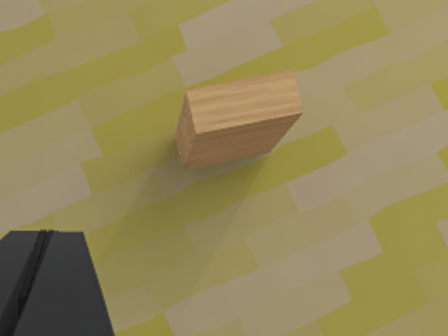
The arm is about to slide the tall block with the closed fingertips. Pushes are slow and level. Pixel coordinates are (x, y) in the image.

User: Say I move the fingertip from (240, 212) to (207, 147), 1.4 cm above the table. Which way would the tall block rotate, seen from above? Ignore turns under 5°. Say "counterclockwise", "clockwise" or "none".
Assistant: clockwise
